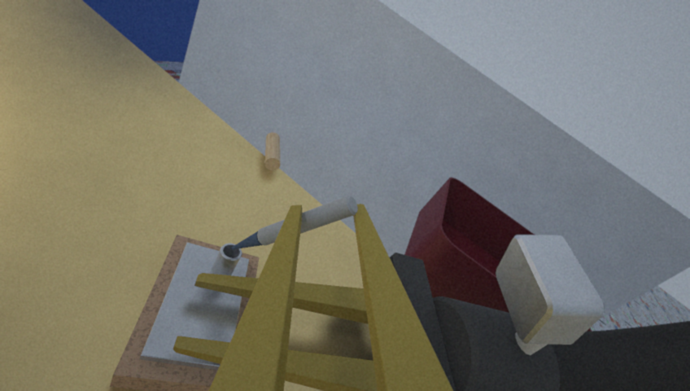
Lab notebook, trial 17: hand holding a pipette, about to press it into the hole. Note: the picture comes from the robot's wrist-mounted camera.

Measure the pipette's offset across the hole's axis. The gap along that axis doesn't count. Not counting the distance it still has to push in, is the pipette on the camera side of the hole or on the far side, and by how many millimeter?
On the far side, 1.8 mm.

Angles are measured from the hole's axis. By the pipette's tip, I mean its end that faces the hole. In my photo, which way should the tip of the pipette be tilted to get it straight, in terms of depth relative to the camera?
Toward the camera

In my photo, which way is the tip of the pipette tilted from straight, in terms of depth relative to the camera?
Away from the camera

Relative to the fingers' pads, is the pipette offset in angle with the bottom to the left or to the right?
Left

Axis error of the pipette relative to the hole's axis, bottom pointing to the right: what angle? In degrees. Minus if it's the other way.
-30

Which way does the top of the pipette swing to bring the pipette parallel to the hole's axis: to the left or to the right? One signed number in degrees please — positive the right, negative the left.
-30

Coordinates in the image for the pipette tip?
(232, 248)

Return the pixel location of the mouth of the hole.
(231, 251)

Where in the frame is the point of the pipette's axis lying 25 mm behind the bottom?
(266, 236)

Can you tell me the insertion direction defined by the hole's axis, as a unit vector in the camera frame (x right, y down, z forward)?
[-0.49, 0.71, 0.51]

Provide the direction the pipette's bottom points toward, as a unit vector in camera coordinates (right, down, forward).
[-0.85, 0.32, 0.41]

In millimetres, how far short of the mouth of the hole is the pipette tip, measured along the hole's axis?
0.6 mm

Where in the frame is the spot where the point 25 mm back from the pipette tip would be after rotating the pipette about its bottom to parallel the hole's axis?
(247, 218)

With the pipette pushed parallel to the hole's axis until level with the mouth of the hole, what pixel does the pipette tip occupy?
(232, 248)

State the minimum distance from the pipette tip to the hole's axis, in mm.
1.8
